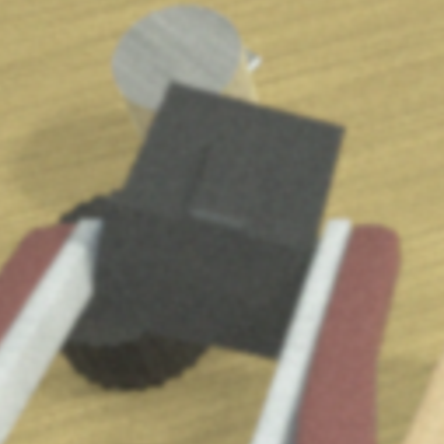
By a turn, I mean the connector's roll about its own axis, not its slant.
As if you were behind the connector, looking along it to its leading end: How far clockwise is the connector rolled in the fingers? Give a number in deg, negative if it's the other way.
19
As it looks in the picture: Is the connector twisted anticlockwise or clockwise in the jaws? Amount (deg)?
Clockwise, 19°
